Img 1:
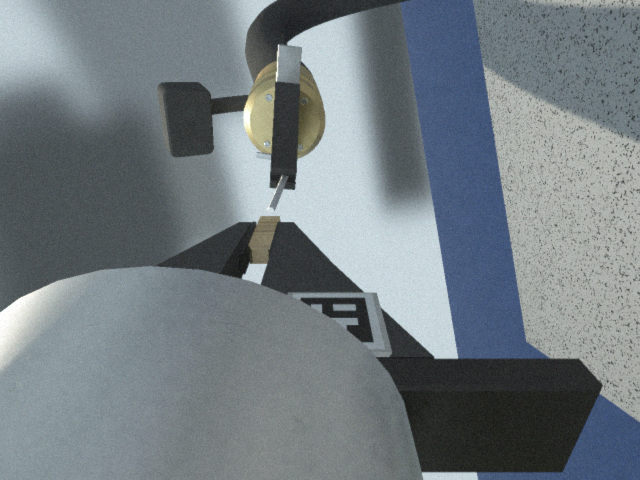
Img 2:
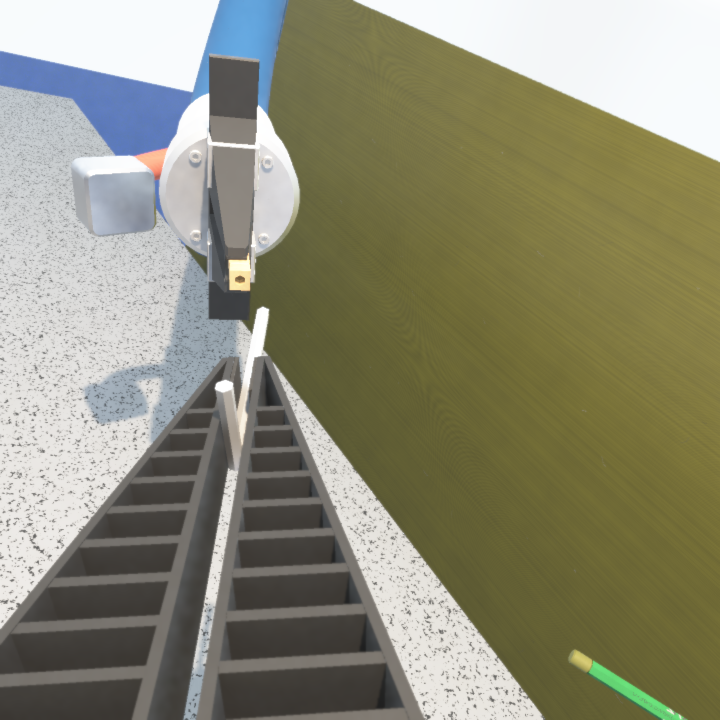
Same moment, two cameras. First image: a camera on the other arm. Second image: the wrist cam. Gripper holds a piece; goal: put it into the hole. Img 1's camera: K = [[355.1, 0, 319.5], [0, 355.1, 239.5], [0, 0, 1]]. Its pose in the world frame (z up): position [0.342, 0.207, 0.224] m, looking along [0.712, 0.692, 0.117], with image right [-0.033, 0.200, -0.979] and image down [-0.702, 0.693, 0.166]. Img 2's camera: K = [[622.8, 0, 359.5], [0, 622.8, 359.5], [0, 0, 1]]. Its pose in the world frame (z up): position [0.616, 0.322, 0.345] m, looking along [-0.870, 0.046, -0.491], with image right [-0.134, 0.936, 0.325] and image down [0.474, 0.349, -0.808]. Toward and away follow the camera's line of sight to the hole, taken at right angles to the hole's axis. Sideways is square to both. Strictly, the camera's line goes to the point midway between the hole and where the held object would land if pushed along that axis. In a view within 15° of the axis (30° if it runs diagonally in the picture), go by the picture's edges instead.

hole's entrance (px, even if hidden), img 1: [270, 224]
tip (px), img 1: [270, 210]
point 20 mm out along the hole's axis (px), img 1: [276, 205]
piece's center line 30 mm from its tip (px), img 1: [283, 180]
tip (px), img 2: [263, 311]
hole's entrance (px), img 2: [240, 280]
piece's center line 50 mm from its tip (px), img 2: [240, 436]
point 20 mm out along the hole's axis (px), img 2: [242, 309]
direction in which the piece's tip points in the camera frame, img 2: [-0.02, -0.60, 0.80]
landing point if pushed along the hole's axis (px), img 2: [257, 270]
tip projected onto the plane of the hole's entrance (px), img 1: [261, 238]

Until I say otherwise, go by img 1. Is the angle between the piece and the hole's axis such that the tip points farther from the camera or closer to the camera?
farther

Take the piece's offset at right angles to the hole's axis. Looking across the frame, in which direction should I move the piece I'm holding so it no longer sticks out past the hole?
To the right.

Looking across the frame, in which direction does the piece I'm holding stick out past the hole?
To the left.

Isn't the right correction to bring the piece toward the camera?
Yes

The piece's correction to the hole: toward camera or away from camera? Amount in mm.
Toward camera, 6.4 mm.

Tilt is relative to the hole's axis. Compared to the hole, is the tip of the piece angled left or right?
Left.

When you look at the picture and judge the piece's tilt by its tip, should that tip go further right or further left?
The tip should go further right.
